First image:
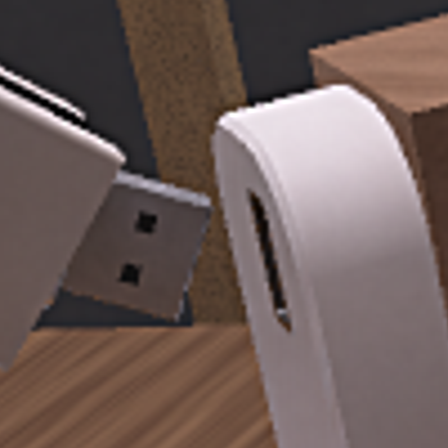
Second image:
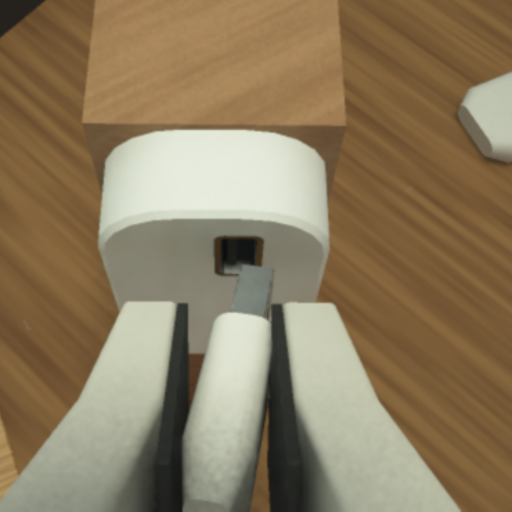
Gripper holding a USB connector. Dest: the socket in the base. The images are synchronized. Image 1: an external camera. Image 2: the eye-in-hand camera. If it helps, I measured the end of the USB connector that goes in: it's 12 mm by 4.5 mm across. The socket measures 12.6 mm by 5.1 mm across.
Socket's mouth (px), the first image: [270, 261]
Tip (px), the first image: [194, 259]
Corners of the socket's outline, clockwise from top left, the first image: [250, 195], [262, 206], [290, 326], [277, 313]
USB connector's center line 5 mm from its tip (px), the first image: [144, 245]
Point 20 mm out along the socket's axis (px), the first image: [74, 315]
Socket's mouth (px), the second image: [238, 256]
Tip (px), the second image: [255, 300]
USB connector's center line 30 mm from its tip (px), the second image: [217, 477]
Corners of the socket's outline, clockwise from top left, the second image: [220, 238], [257, 238], [254, 273], [220, 273]
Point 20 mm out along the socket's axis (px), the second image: [237, 394]
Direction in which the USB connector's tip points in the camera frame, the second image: [0.15, -0.52, 0.84]
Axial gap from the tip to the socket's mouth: 8 mm
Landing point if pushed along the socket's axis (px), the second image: [255, 248]
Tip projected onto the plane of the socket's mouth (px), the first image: [269, 238]

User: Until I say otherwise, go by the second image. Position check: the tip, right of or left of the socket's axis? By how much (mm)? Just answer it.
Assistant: Right, 2 mm

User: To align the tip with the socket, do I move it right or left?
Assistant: Left

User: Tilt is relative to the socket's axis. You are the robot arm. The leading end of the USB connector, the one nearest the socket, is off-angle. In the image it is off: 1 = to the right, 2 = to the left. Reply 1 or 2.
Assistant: 1

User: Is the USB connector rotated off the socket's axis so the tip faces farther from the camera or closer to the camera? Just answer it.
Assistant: Farther

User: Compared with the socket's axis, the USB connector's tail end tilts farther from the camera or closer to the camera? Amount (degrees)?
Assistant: Closer, 30°

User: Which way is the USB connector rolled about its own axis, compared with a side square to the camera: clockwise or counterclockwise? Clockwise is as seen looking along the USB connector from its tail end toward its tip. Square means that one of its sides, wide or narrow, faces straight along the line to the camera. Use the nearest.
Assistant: Counterclockwise

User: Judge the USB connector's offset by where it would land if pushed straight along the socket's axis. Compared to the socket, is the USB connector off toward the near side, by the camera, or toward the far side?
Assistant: Toward the near side, 3 mm.

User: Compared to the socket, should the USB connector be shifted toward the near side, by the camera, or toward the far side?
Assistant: Toward the far side, 3 mm.

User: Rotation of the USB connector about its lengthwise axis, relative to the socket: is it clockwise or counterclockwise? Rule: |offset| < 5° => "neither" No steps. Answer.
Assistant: neither

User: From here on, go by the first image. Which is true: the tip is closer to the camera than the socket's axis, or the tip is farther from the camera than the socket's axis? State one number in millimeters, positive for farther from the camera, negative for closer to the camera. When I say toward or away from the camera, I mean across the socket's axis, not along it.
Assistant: -3

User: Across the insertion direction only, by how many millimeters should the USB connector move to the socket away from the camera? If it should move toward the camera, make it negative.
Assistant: +3 mm
